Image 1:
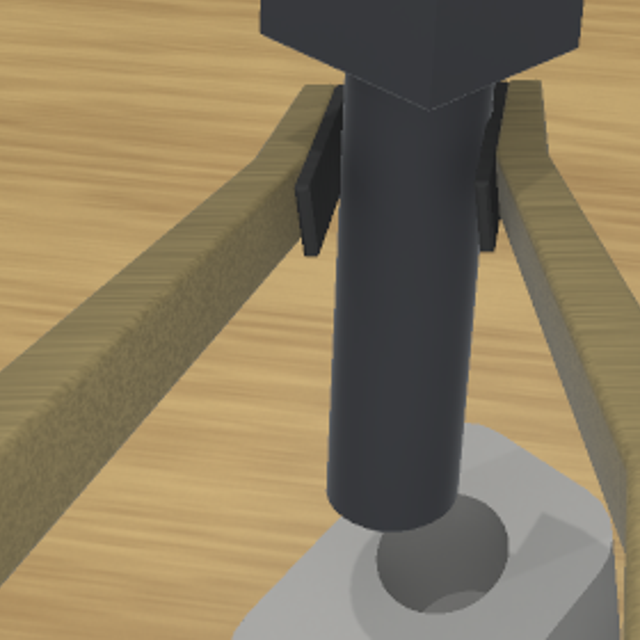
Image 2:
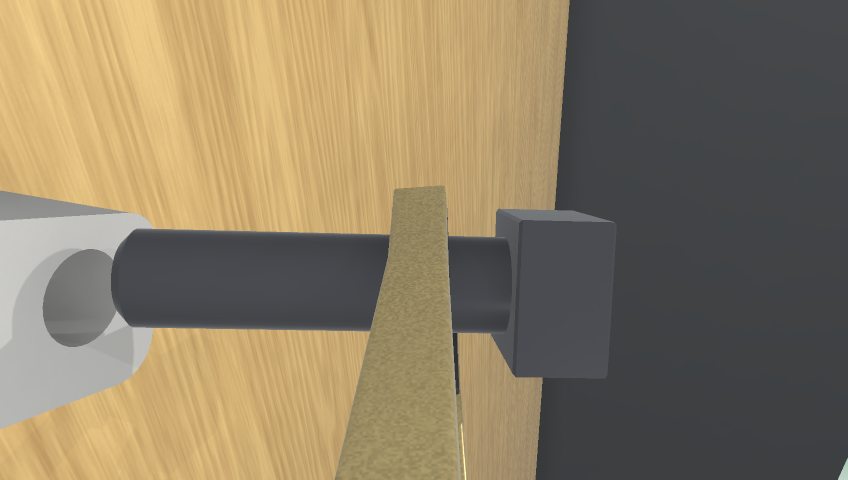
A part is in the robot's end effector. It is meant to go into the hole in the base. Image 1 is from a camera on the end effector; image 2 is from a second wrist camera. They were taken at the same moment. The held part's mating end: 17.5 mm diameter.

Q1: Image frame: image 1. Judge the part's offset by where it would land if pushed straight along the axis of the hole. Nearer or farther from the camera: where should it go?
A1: nearer
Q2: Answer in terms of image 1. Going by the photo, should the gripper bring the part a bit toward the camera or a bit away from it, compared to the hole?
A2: A bit toward the camera, 3.8 mm.
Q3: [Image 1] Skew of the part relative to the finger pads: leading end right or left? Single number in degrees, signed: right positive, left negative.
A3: -8.4
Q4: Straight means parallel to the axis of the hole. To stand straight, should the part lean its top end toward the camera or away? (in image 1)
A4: toward
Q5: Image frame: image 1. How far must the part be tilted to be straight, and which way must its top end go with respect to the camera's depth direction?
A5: 16.9 degrees, top end toward the camera
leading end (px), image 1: [392, 499]
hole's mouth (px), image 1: [442, 551]
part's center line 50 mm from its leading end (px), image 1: [413, 173]
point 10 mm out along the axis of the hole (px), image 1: [434, 514]
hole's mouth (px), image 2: [84, 297]
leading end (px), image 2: [126, 277]
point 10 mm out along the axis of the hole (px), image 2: [128, 307]
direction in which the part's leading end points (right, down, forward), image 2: [-1.00, -0.02, -0.05]
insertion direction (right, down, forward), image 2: [-0.94, -0.15, 0.30]
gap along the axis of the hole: 10.7 mm
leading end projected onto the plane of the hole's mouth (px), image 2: [78, 267]
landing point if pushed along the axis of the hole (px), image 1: [402, 538]
